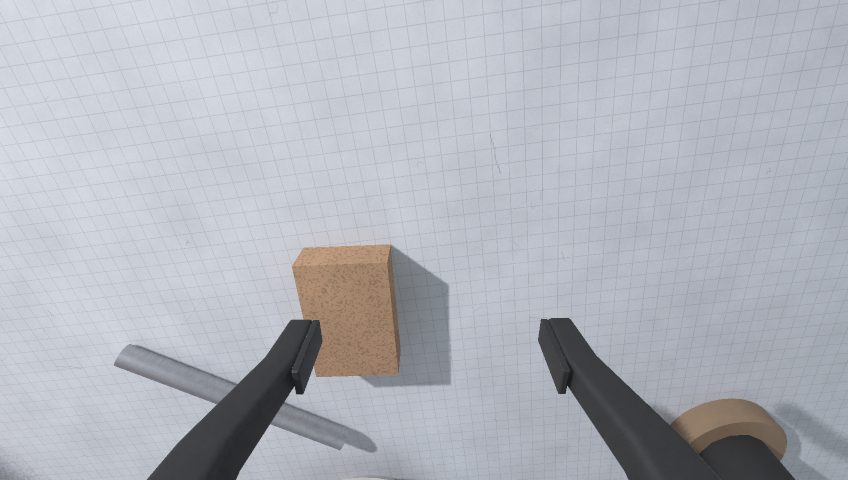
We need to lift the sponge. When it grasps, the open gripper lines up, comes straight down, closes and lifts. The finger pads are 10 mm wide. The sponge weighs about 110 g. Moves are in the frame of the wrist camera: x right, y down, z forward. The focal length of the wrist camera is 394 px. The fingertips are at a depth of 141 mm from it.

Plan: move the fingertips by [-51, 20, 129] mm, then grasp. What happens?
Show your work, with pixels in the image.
Open fingertips: [296, 316] and [409, 316]
Their height above the table: 17 mm
Way in: clear.
The fingers overlap it by 9 mm from their tips.
Width at the pads: 58 mm
Once gripped, the pads press on it head-on.
Weight: about 110 g
Center of mass: [352, 312], 0 mm horizontally from the middle of where it's gripped
The pads can hold that.
Answer: It's held firmly, and lifts cleanly.
